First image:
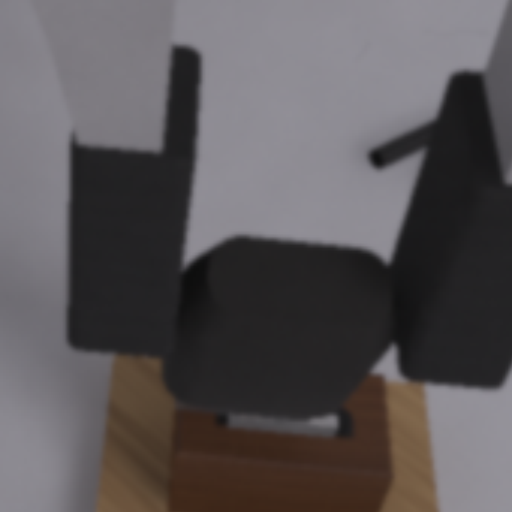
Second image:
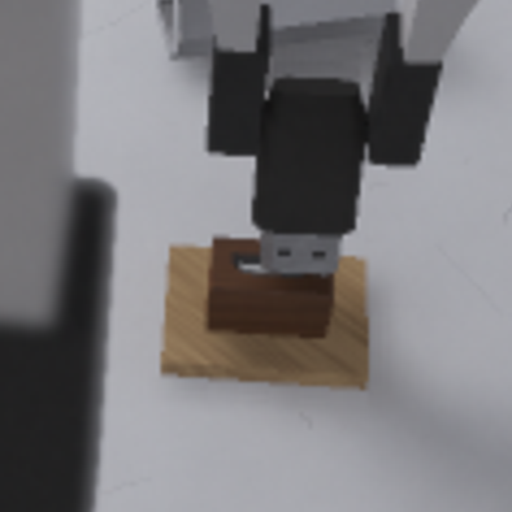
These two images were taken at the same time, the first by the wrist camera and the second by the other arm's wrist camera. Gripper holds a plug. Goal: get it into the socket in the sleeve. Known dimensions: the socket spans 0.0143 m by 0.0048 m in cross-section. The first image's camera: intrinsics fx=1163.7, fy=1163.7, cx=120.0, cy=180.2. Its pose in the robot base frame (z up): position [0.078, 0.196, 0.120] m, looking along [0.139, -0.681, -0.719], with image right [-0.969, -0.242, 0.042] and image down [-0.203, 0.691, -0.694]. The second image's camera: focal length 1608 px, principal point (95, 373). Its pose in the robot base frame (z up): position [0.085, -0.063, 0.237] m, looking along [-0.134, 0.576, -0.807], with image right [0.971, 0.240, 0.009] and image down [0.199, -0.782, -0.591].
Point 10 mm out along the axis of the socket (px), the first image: (298, 356)
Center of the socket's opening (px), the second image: (272, 265)

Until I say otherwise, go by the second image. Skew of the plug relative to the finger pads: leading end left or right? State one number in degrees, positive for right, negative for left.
+1
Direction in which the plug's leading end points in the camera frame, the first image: [-0.03, 0.42, 0.91]

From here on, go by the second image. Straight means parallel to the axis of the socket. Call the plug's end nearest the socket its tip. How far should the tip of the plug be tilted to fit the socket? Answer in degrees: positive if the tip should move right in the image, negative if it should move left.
-3°

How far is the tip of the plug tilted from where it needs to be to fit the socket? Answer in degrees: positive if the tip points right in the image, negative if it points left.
+3°
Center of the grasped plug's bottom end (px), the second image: (298, 267)
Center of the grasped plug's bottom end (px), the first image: (242, 395)
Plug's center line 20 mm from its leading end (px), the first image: (271, 338)
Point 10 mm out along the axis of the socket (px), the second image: (278, 228)

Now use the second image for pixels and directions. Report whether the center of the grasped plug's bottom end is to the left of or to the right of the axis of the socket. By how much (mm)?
4.6 mm right

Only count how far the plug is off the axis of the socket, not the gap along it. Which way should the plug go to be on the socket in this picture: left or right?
left
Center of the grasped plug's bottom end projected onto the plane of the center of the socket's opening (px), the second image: (298, 271)
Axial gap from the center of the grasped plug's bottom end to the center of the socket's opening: 1.0 mm
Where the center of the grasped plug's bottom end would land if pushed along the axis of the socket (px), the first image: (241, 400)

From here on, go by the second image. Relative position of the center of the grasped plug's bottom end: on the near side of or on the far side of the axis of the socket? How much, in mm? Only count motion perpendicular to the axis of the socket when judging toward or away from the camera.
0.5 mm to the near side
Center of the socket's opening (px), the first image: (284, 412)

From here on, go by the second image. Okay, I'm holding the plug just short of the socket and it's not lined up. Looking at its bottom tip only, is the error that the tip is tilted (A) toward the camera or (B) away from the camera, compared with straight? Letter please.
A

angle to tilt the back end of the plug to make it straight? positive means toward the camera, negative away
+19°

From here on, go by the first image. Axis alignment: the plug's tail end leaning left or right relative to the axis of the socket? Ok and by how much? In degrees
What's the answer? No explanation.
5° right

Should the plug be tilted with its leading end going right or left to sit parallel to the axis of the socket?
Right
